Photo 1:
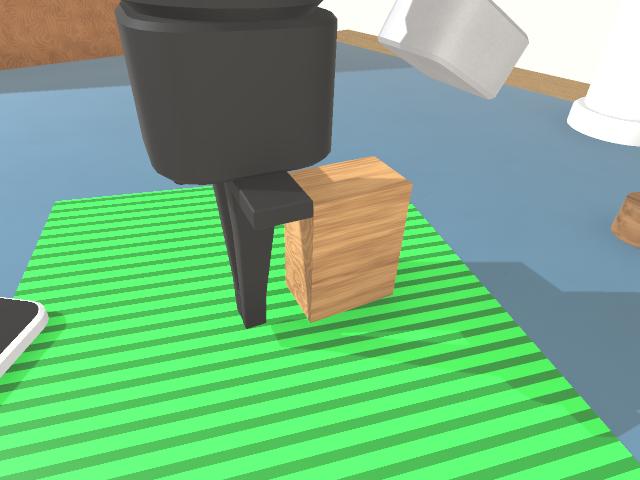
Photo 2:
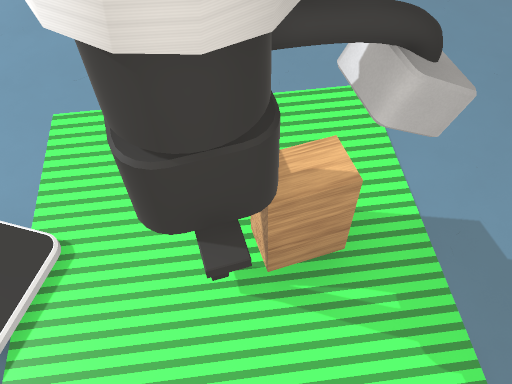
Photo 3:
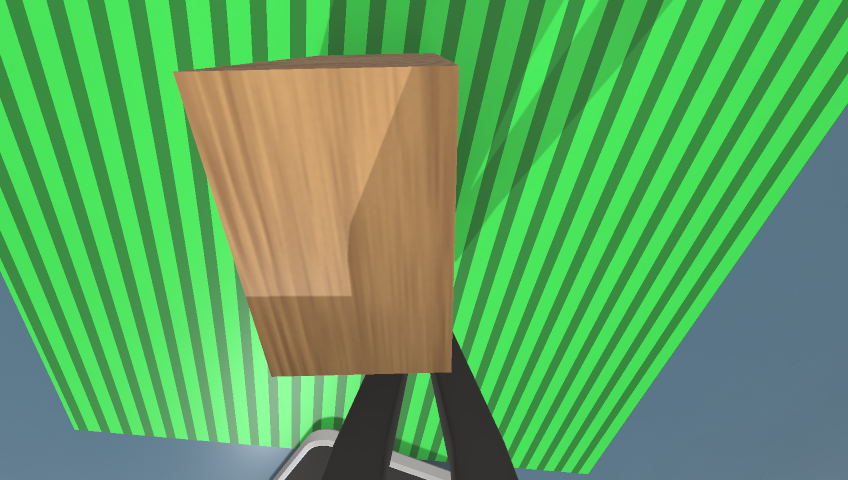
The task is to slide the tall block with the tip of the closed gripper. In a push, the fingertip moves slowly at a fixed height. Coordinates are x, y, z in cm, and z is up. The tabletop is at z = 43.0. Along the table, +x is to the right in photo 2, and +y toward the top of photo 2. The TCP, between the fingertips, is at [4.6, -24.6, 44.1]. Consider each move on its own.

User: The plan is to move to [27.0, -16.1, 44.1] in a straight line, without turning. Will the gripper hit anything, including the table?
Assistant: Yes.

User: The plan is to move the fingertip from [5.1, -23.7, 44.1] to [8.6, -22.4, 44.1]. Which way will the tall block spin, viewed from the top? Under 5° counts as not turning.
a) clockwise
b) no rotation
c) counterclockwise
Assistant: b

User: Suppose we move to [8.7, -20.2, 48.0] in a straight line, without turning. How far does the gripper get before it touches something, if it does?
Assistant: About 2.8 cm
